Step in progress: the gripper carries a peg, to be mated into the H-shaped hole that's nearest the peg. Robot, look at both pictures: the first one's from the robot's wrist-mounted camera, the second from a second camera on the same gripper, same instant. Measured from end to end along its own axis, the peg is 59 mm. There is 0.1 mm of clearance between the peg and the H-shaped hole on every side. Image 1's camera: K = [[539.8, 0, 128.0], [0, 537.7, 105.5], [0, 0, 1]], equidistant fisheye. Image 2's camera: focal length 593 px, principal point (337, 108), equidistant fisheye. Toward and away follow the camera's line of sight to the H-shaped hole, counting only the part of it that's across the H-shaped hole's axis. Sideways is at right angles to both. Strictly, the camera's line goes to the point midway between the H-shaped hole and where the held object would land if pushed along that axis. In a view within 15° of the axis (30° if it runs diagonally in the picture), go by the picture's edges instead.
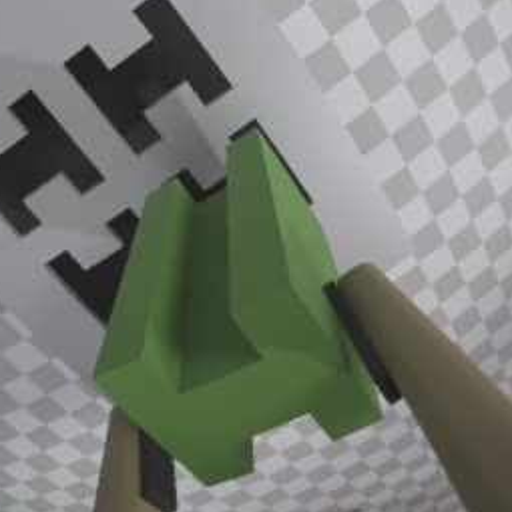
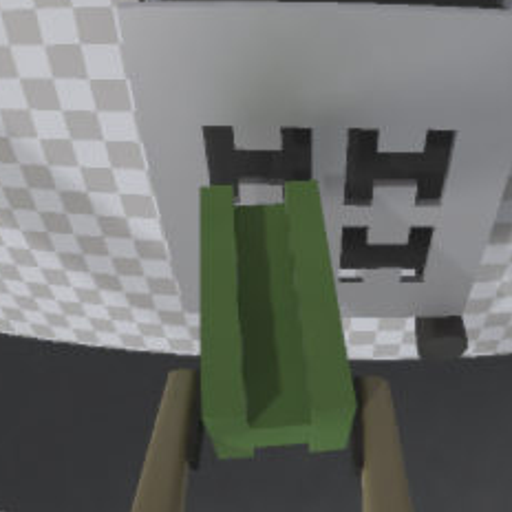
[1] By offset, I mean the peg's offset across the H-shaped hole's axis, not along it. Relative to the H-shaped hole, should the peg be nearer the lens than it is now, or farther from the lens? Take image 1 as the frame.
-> Farther
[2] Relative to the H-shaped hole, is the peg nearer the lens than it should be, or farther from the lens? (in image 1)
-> Nearer
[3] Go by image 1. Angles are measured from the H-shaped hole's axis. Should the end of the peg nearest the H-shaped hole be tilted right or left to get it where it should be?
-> left
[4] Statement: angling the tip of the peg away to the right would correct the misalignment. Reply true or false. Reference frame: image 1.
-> false
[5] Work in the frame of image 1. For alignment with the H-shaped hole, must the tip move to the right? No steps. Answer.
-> yes
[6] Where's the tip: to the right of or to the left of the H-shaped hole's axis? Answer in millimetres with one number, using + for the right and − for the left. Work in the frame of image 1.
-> -2.3
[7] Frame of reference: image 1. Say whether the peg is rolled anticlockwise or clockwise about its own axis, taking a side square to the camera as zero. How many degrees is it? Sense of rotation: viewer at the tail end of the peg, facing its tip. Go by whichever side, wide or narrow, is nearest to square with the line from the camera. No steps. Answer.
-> 29 degrees anticlockwise
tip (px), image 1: (236, 211)
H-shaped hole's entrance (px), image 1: (239, 195)
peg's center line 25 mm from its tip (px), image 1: (239, 271)
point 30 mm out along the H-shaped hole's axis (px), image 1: (265, 251)
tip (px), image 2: (260, 220)
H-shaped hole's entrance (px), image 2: (259, 167)
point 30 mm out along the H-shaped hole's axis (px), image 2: (249, 251)
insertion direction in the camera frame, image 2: [-0.02, -0.60, 0.80]
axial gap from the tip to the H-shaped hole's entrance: 15.7 mm
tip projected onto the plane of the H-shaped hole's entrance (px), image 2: (264, 179)
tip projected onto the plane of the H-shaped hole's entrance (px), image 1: (225, 185)
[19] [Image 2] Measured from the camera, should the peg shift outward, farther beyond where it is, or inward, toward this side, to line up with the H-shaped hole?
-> Inward
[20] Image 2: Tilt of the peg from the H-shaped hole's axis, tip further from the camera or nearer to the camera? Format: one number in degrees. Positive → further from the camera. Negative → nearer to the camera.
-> -3
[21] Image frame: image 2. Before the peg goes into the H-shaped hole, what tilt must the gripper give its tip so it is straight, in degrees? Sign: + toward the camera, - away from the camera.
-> -3°
